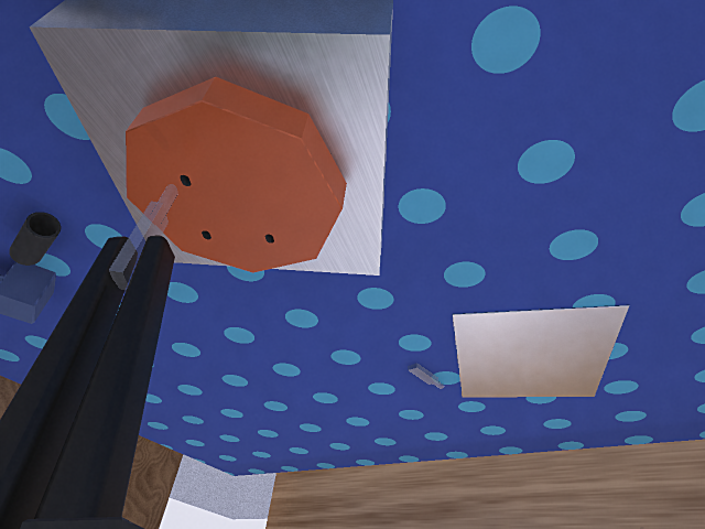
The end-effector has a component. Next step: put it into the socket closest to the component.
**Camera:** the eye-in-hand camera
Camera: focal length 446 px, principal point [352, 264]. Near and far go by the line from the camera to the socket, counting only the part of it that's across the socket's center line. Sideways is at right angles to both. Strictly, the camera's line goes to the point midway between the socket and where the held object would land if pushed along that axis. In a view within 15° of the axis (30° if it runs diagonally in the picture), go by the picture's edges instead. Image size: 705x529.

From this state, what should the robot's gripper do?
Twist the component 8 degrees counterclockwise, as seen from its back end. Move the component 2 mm right and 5 mm farther from the camera. Then slide it straight in.
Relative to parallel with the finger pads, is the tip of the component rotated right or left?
right
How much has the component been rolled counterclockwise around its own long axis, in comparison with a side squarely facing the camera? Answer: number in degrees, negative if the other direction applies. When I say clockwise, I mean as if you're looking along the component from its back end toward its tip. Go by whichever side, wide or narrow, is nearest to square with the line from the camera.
30
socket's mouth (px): [185, 180]
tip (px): [173, 189]
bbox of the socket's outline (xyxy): [179, 175, 191, 186]
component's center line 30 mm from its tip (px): [131, 260]
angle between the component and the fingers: 8 degrees
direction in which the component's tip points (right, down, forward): [0.12, -0.76, 0.64]
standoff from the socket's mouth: 10 mm
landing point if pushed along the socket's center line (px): [184, 169]
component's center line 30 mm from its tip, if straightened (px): [134, 261]
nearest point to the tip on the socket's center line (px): [174, 201]
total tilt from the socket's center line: 1 degree
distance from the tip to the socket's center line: 5 mm
